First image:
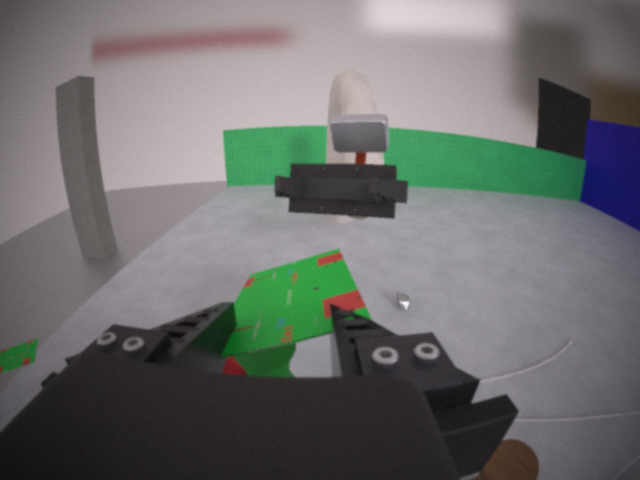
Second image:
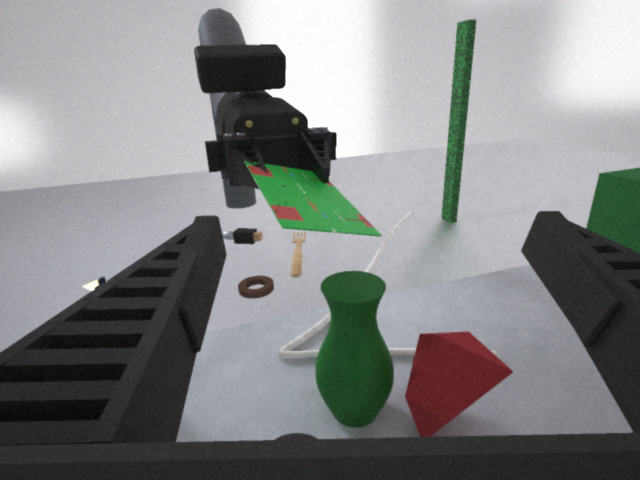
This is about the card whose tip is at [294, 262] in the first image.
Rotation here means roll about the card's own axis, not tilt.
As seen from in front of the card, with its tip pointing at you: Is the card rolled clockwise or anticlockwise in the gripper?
Clockwise

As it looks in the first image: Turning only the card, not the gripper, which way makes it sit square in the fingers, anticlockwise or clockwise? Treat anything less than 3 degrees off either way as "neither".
Clockwise

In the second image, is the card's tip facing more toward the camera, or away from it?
Toward

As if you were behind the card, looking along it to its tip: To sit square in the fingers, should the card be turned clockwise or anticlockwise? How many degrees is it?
16 degrees clockwise
